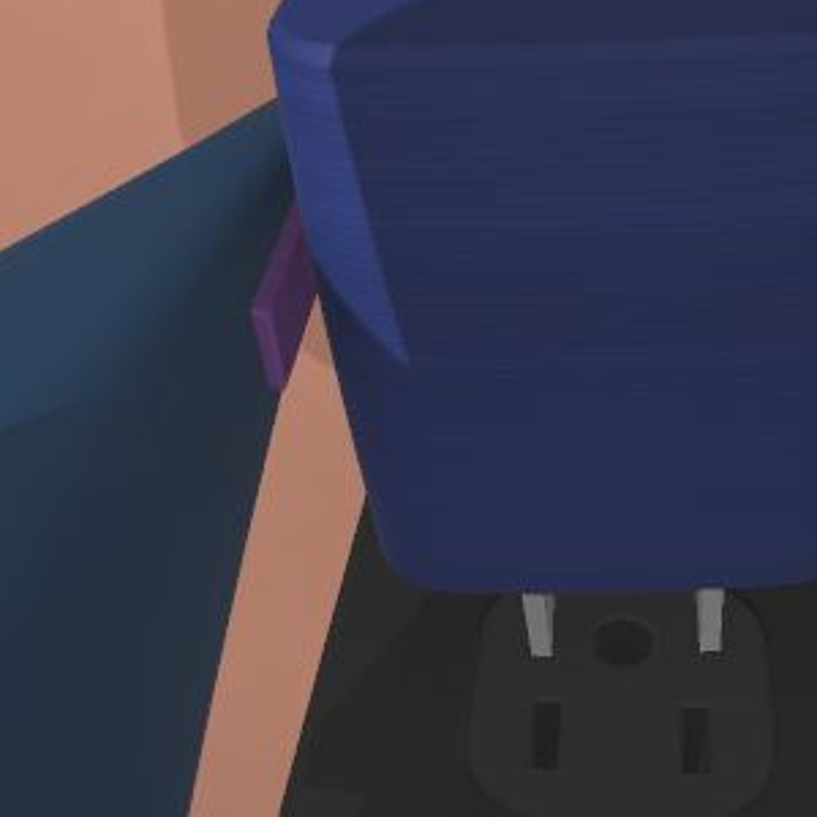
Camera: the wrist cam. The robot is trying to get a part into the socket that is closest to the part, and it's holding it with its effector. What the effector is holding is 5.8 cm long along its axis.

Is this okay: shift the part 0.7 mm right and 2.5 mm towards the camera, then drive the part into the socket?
No. Tilt the part's back end 4.2° right and 4.3° away from the camera, pivoting on its tip. Then make that move, and push it straight in.
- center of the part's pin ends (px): [624, 575]
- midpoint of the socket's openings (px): [622, 690]
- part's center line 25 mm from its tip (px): [614, 366]
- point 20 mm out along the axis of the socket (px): [635, 552]
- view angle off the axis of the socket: 34.0°
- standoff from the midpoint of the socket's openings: 14.0 mm
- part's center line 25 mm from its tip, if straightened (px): [642, 349]
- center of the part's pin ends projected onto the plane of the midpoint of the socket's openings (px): [616, 668]
